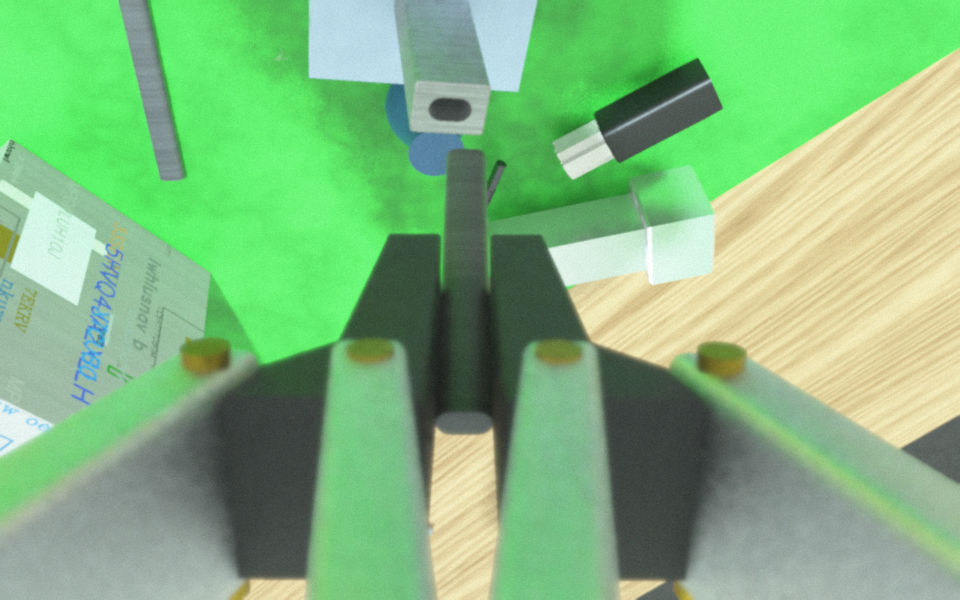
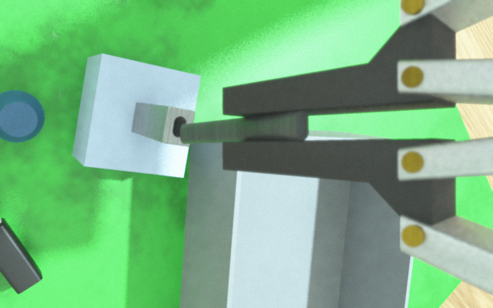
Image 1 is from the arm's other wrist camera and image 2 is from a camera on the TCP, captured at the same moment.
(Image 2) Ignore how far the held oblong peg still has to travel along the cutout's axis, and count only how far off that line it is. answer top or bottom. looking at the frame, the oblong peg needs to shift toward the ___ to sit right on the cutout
top
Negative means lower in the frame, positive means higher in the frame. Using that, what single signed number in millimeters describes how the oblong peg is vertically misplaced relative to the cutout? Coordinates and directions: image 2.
-2.0 mm
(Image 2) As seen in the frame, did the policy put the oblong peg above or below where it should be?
Below
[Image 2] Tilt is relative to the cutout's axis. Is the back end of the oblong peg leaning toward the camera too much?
No
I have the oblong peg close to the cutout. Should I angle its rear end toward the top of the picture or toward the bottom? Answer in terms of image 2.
Bottom
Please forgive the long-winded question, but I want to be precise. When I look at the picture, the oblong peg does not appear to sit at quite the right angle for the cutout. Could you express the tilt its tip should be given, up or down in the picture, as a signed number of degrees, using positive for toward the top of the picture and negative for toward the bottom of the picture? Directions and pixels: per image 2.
+8°
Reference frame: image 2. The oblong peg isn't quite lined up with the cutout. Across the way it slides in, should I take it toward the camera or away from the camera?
away
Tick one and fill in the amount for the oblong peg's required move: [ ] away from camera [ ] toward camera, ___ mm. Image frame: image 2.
Away from camera, 1.9 mm
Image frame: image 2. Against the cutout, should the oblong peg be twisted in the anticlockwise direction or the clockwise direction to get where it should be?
clockwise
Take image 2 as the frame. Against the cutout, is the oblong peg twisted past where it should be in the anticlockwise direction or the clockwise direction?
anticlockwise
